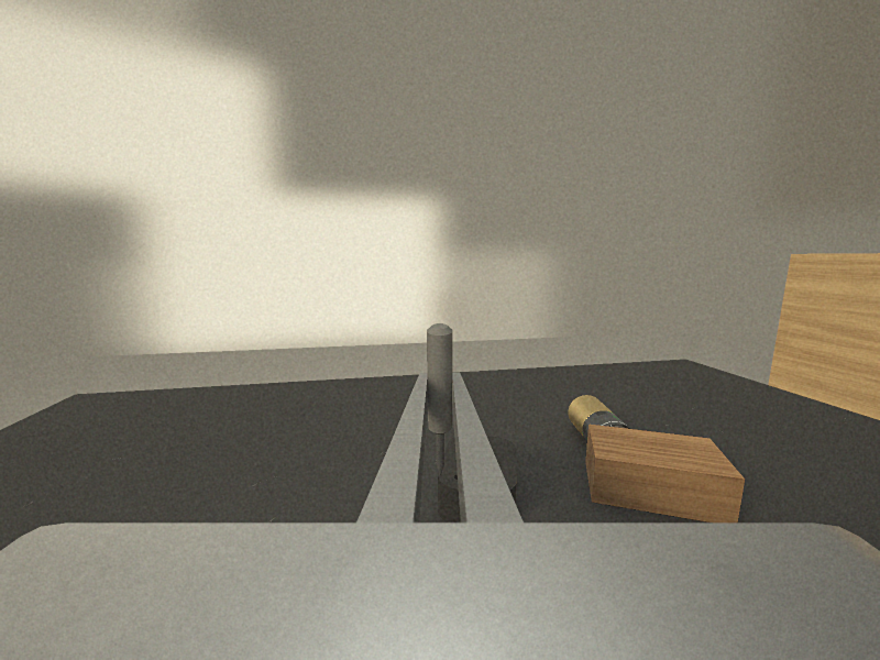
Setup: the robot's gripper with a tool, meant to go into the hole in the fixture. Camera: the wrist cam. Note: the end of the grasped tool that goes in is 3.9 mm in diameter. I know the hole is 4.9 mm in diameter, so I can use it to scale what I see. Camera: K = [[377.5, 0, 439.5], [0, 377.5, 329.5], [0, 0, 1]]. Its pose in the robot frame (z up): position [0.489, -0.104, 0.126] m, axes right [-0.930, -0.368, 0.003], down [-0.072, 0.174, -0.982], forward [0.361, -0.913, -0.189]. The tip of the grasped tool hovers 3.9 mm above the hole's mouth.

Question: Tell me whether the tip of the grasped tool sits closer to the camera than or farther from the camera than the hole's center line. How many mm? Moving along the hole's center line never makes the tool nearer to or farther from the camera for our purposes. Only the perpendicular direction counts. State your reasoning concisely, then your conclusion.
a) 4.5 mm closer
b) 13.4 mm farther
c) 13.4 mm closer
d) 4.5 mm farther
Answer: Tip at [440, 474], hole at [458, 477]
Gap along the axis ≈ 3.9 mm
Pushed straight in, it lands at [440, 482]
Its miss has a component of 5.3 px closer to the camera
Scale that way ≈ 1.18 px/mm
Offset = 5.3 / 1.18 = 4.5 mm
So: a

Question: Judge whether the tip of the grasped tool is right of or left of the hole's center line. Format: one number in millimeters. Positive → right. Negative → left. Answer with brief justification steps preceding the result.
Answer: Tip at [440, 474], hole at [458, 477]
Gap along the axis ≈ 3.9 mm
Pushed straight in, it lands at [440, 482]
Its miss has a component of 18.5 px left
Scale that way ≈ 2.05 px/mm
Offset = 18.5 / 2.05 = 9.0 mm
So: -9.0

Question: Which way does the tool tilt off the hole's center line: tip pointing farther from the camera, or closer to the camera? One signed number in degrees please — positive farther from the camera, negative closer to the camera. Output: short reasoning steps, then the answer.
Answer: If it were straight, the tool would be seen about 58° from end-on
It's seen about 48° from end-on
Its tail end leans 58 - 48 = 10° closer to the camera, so its tip points farther from the camera
So: 10

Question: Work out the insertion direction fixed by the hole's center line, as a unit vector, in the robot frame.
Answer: [0.00, 0.00, -1.00]

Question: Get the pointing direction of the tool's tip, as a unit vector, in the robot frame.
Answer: [0.06, -0.16, -0.98]

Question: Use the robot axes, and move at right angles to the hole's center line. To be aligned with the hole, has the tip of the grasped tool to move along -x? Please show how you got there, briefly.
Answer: Move right ≈ 9.1 mm, along [-0.94, -0.34, 0.00]
Move farther from the camera ≈ 4.5 mm, along [0.34, -0.94, 0.00]
x: 9.1 × -0.94 + 4.5 × 0.34 = -7.0 mm
So: yes

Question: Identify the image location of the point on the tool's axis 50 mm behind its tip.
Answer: [439, 382]

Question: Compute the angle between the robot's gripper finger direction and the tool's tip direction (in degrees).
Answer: 83°

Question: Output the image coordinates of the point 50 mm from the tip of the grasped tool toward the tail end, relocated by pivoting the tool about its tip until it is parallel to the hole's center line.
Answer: [440, 374]
